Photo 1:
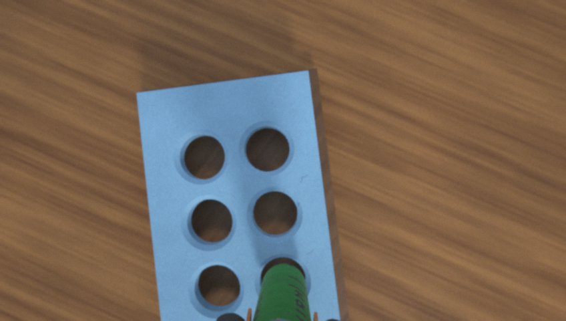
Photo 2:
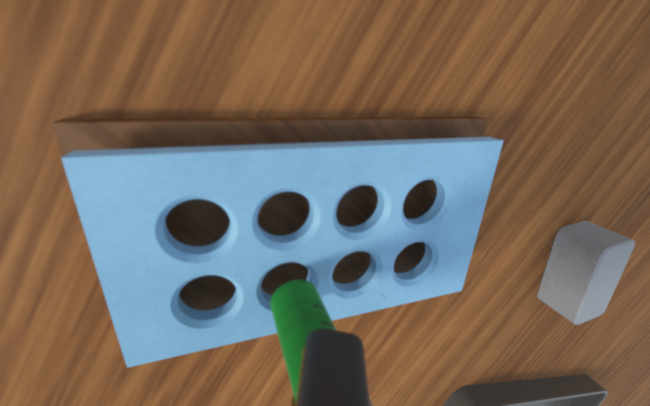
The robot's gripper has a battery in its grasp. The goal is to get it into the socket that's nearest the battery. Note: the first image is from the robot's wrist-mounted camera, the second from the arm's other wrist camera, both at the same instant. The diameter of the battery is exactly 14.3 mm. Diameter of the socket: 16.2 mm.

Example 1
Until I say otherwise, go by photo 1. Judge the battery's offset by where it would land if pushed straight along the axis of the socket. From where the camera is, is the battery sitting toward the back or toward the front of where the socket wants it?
front
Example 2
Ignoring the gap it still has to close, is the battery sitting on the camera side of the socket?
Yes
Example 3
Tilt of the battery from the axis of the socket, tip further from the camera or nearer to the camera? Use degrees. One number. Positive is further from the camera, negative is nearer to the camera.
0
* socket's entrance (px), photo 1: x=282, y=282
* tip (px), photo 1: x=283, y=285
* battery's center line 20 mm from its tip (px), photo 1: x=282, y=315
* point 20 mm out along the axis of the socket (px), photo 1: x=281, y=310
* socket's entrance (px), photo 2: x=288, y=287
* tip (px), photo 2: x=294, y=298
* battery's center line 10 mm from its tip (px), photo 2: x=303, y=323
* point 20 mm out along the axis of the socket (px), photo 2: x=305, y=337
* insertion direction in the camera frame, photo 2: [-0.32, -0.39, 0.86]
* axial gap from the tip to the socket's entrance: 4.8 mm
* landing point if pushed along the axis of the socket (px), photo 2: x=290, y=288
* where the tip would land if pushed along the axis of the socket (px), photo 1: x=284, y=280
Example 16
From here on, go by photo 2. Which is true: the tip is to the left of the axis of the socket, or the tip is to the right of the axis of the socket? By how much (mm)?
right, 0.5 mm
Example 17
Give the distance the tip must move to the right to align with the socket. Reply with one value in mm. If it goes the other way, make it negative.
-0.5
